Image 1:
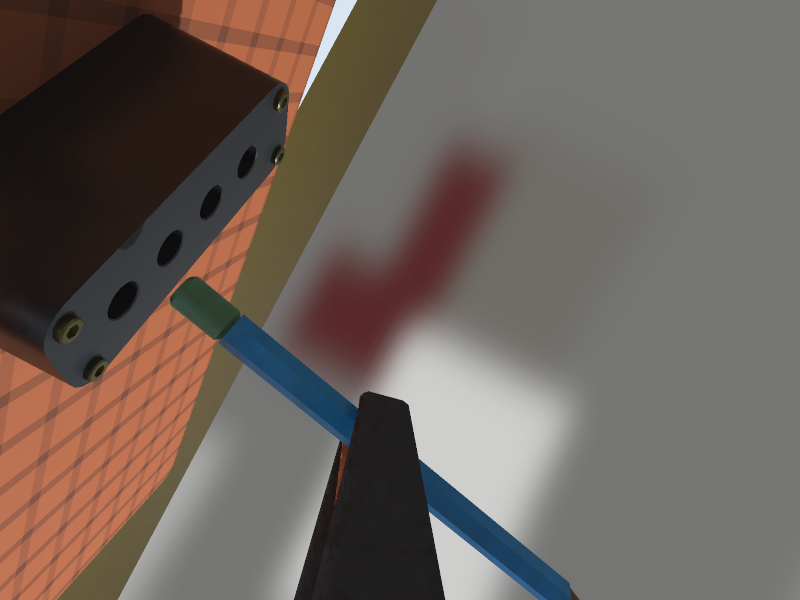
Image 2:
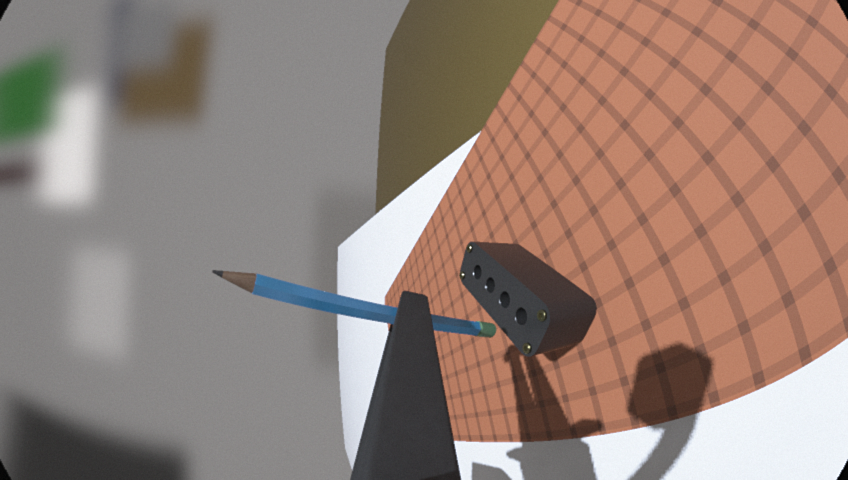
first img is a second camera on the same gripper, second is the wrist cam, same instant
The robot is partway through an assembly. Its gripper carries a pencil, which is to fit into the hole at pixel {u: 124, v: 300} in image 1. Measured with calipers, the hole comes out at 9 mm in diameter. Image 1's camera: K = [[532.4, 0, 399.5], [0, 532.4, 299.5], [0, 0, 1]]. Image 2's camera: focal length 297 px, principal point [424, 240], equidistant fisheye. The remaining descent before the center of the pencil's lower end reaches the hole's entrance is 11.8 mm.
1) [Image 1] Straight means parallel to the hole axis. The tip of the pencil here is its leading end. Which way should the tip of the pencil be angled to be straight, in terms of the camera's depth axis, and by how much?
Away from the camera, 15°

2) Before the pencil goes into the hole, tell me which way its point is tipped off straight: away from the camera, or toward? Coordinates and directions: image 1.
Toward

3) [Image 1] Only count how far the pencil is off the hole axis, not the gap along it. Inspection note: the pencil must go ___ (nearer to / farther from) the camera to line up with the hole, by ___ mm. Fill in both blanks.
Farther from, 8.4 mm

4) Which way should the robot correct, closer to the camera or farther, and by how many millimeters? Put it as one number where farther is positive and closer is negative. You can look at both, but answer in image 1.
+8.4 mm

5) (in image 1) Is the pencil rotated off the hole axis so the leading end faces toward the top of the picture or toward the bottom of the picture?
up

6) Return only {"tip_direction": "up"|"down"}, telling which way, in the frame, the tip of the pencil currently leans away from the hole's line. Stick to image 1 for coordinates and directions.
{"tip_direction": "up"}

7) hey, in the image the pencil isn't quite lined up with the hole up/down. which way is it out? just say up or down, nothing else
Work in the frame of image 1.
up
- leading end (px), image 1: [180, 287]
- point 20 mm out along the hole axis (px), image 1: [208, 344]
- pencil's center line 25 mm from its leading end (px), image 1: [278, 367]
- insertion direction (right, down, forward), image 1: [-0.89, -0.46, 0.01]
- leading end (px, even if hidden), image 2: [491, 330]
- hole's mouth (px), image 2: [520, 316]
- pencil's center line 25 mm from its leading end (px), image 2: [456, 325]
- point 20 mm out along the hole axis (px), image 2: [488, 320]
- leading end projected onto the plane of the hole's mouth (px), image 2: [509, 328]
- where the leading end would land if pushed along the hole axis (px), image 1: [127, 259]

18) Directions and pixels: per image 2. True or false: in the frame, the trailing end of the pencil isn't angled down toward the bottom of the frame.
True

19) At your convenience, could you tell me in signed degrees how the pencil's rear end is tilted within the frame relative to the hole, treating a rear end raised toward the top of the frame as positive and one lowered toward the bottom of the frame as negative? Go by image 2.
+10°
